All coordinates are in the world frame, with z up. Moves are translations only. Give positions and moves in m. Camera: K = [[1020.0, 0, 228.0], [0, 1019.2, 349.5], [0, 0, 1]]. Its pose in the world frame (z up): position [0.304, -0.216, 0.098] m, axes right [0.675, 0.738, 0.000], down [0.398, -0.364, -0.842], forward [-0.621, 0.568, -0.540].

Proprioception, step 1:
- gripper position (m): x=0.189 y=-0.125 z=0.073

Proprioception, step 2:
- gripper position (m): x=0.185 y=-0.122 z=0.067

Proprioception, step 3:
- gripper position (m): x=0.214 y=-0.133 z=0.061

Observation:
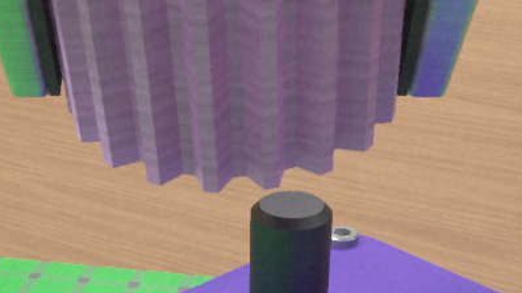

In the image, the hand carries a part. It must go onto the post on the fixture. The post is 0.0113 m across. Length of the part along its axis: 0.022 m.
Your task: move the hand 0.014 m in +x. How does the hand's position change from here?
x=0.014 y=0.000 z=0.000

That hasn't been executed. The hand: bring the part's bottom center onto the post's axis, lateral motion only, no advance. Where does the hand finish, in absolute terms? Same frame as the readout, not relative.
x=0.214 y=-0.122 z=0.061
